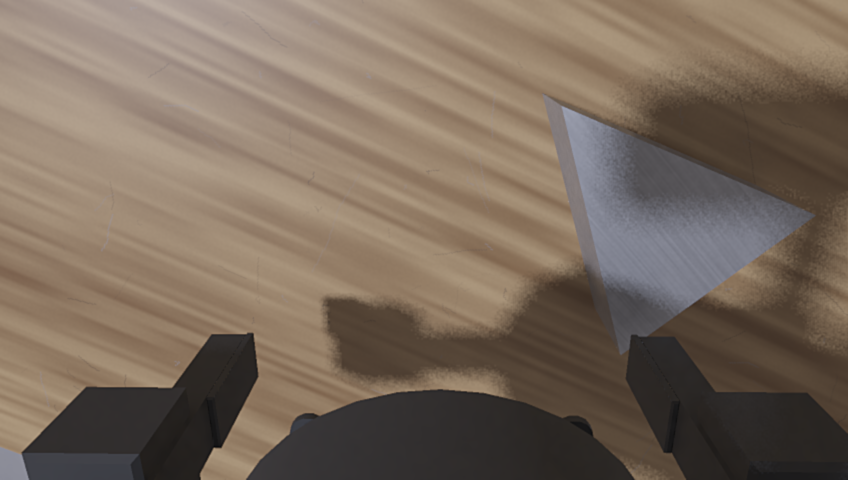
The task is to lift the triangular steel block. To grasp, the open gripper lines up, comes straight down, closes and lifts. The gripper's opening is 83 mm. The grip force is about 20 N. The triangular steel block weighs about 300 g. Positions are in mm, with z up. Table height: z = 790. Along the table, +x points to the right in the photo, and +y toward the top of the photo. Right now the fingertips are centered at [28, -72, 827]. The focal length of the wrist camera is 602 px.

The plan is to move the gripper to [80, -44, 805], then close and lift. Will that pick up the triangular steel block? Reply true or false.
true

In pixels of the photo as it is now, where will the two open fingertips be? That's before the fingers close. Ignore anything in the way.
[485, 208] and [833, 208]

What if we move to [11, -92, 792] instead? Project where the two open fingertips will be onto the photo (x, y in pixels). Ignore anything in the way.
[240, 351] and [525, 353]

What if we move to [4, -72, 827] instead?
[152, 352] and [520, 355]

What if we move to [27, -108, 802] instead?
[291, 419] and [583, 422]

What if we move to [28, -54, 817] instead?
[262, 265] and [623, 266]

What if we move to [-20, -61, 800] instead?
[103, 261] and [416, 262]

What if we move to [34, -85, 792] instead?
[319, 330] and [610, 332]
